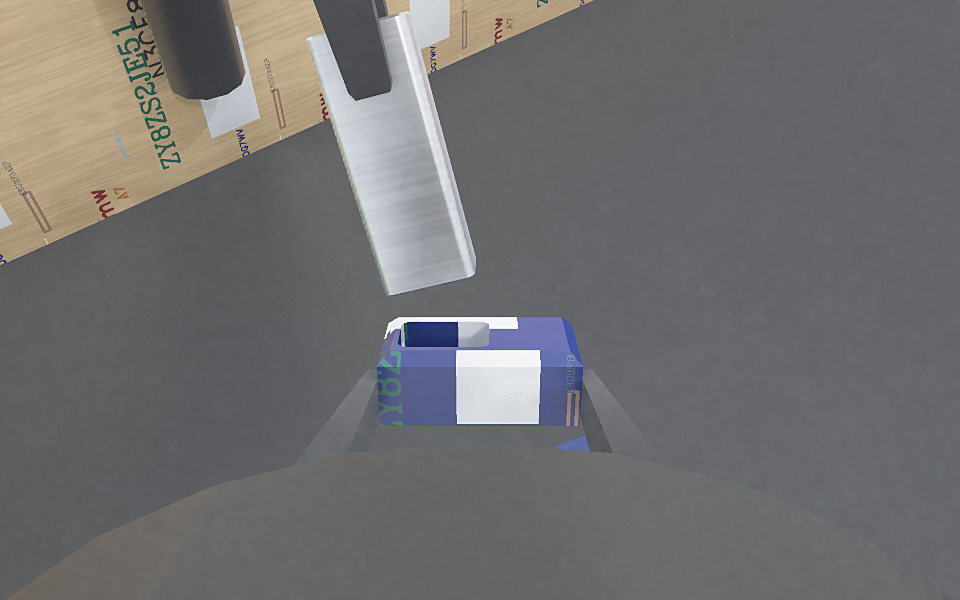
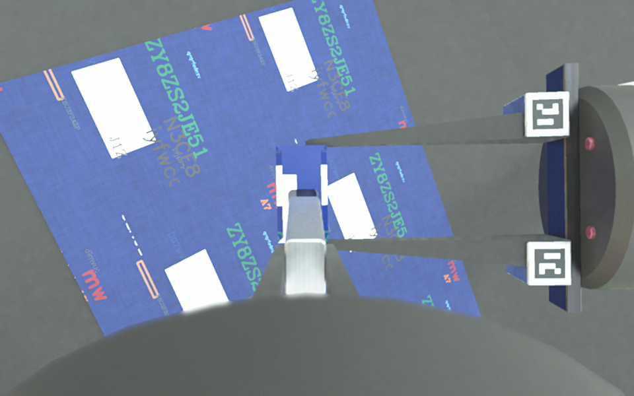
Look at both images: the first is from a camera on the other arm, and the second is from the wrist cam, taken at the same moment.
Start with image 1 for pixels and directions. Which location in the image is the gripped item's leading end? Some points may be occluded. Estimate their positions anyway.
[432, 278]
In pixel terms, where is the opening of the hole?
[444, 333]
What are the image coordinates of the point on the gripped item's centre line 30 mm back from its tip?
[390, 133]
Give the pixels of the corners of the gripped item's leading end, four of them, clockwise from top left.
[394, 278], [474, 259], [473, 277], [387, 297]
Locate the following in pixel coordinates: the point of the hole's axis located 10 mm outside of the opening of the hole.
[443, 289]
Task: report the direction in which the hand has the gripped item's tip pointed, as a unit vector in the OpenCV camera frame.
[0.24, 0.91, 0.34]
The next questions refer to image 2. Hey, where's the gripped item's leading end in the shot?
[304, 219]
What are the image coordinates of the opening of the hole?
[303, 211]
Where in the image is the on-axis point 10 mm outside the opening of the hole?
[303, 212]
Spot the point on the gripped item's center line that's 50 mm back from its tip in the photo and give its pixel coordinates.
[305, 269]
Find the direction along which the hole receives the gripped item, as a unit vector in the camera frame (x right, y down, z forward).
[-0.05, -0.02, 1.00]
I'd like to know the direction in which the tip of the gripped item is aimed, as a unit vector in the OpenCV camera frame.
[-0.03, -0.26, 0.97]
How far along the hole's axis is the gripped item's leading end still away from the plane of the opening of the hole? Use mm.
12 mm
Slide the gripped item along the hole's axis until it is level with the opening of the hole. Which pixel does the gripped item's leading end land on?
[303, 217]
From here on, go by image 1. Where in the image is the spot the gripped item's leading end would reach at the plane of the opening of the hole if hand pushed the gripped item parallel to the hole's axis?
[433, 333]
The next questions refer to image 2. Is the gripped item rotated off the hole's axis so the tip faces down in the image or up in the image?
up
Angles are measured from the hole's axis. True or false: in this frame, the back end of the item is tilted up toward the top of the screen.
False
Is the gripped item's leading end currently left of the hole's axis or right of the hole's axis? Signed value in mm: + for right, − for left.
0
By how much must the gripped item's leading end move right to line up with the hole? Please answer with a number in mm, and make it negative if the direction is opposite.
0
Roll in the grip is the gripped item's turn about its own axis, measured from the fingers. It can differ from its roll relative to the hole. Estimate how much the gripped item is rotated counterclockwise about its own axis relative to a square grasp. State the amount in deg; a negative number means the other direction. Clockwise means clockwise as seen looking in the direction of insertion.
-1
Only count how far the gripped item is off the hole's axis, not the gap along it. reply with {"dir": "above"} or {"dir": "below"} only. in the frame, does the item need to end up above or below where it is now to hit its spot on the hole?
{"dir": "above"}
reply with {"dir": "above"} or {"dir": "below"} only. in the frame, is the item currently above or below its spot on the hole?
{"dir": "below"}
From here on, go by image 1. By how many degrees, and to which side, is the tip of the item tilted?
14° to the right
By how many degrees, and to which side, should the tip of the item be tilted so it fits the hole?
14° to the left
